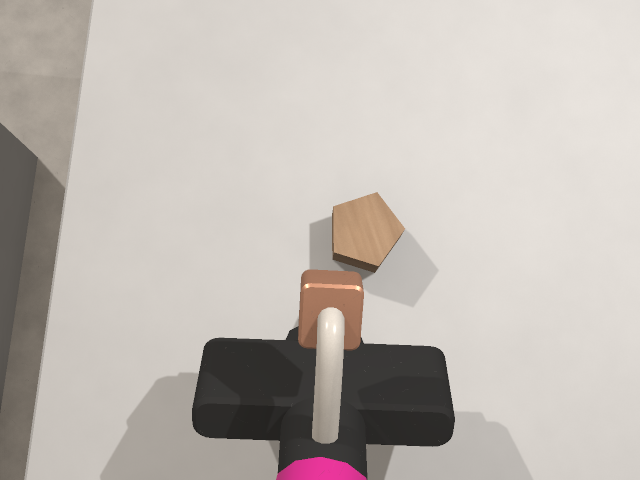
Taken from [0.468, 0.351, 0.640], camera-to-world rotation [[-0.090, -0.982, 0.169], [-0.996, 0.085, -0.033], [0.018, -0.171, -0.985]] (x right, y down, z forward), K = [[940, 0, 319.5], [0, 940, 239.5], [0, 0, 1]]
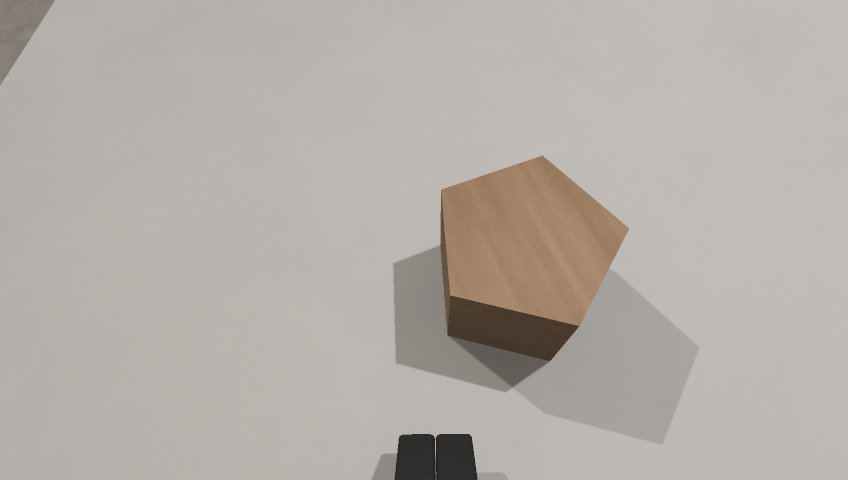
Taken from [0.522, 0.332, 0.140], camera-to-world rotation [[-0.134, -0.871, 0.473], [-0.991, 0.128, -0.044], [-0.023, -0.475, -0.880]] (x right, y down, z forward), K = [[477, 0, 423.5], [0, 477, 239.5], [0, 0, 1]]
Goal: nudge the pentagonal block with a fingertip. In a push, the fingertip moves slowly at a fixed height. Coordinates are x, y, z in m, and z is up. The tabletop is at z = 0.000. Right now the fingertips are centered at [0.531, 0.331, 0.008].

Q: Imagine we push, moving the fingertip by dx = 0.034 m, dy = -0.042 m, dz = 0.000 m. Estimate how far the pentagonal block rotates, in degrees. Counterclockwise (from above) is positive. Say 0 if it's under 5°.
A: 33
